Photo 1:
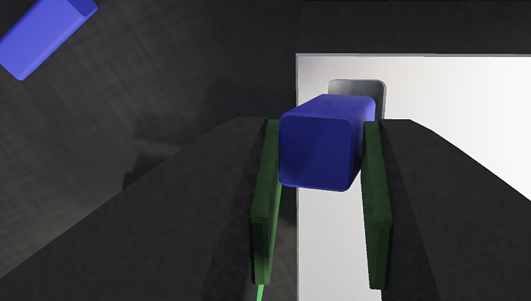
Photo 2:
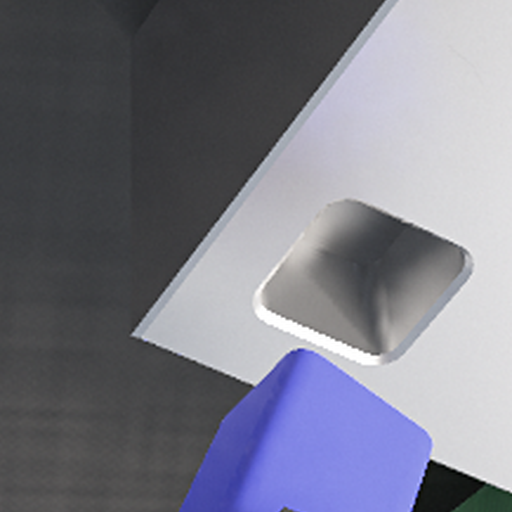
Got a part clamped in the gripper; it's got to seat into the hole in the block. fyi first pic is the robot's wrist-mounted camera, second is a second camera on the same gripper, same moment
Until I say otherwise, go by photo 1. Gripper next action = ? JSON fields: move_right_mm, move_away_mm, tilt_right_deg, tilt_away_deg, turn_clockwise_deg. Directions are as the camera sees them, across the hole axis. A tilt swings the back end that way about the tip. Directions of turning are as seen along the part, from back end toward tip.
{"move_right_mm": 2.2, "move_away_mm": 2.7, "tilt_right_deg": 9, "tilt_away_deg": 19, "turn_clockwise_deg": 0}
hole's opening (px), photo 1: (354, 107)
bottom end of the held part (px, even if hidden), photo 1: (344, 124)
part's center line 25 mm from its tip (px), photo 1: (315, 151)
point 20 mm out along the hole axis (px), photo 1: (359, 158)
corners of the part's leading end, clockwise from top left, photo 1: (318, 95), (373, 98), (369, 153), (316, 148)
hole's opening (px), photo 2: (363, 284)
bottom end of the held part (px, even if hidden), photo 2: (327, 430)
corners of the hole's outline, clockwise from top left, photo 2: (339, 196), (476, 260), (384, 366), (250, 308)
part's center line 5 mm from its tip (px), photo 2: (302, 489)
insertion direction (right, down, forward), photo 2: [-0.06, -0.56, 0.82]
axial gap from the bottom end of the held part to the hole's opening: 12.3 mm
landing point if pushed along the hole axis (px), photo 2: (311, 295)
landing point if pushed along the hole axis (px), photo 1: (342, 95)
